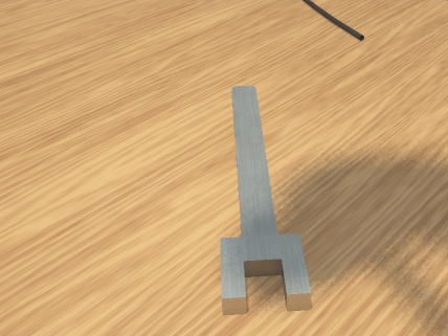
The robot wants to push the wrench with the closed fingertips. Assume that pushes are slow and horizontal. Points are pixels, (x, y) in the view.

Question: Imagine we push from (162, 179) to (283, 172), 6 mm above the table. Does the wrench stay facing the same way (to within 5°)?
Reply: No.
